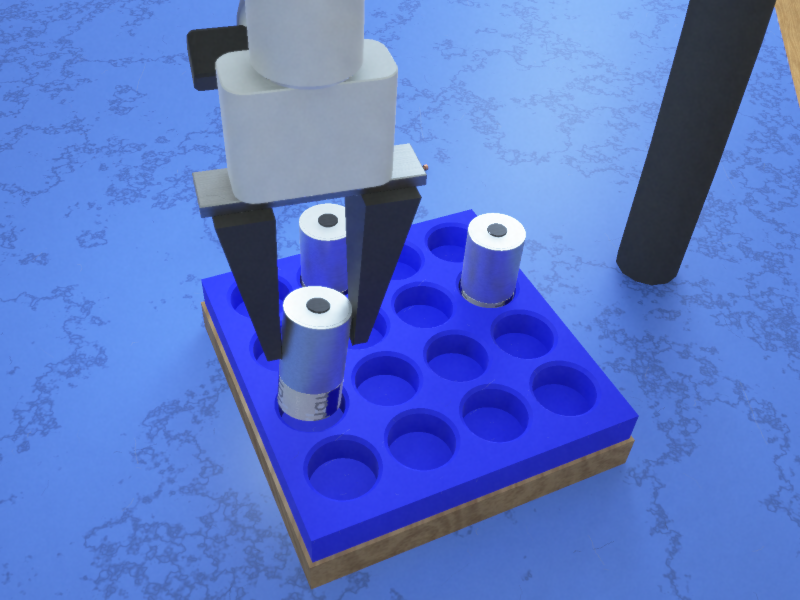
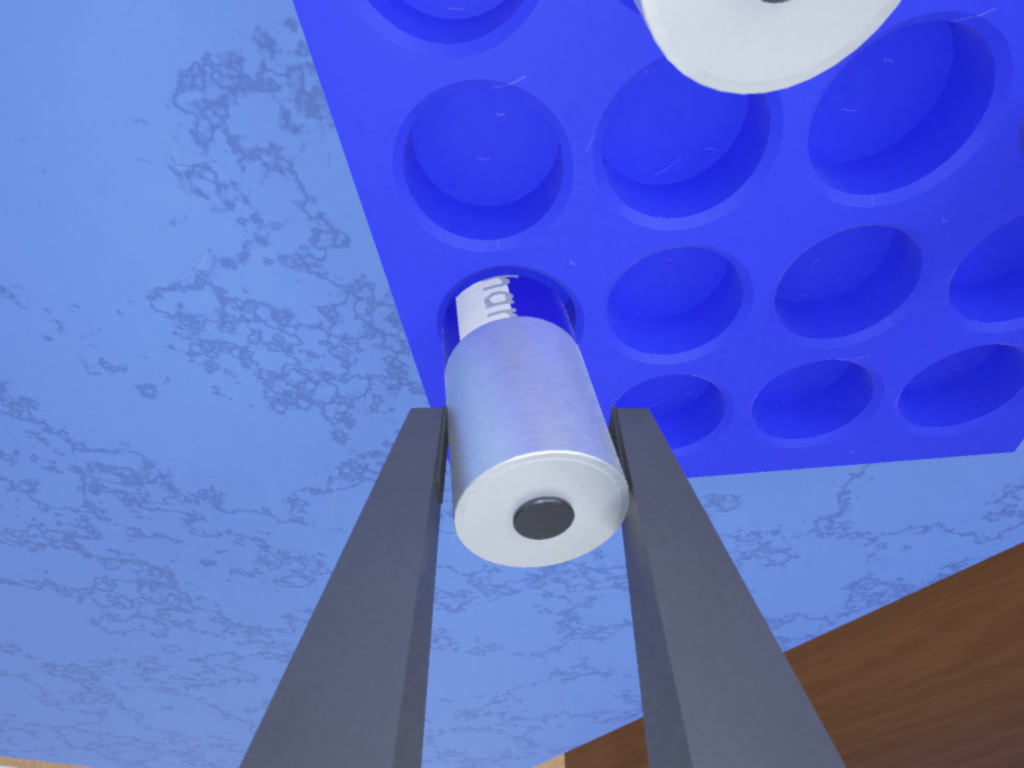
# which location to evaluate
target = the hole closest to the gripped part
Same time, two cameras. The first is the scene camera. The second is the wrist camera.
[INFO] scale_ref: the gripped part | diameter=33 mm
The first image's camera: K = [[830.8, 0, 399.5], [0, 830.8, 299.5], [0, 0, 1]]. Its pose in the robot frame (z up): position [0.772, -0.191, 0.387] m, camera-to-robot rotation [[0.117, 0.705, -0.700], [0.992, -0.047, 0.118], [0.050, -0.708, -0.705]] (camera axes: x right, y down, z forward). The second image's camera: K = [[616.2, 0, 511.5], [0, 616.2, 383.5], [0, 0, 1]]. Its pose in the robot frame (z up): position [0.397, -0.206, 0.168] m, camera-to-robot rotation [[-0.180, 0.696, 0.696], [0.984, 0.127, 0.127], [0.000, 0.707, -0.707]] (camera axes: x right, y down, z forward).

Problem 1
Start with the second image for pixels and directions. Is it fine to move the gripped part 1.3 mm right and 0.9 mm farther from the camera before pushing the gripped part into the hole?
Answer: Not yet. Tilt the gripped part's back end 7° left and 6° farther from the camera, pivoting on its leading end. Then make that move, and push it straight in.
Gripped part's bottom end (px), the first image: (309, 398)
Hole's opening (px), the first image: (312, 402)
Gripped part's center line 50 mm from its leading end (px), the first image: (316, 324)
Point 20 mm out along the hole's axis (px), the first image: (311, 377)
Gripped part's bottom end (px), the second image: (505, 330)
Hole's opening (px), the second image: (510, 327)
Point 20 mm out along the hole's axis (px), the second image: (510, 380)
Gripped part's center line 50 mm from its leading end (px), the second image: (534, 471)
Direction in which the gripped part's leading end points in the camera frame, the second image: [-0.12, -0.63, 0.77]
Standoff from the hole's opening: 2.5 mm
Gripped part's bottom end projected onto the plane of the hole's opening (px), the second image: (505, 324)
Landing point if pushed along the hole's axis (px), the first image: (309, 401)
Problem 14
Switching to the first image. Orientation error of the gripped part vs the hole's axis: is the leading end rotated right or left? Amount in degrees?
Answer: Left, 6°
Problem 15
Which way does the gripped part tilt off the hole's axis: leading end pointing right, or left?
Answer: Left
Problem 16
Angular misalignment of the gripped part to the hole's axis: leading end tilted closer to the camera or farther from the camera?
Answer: Closer
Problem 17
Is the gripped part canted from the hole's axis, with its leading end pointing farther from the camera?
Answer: No
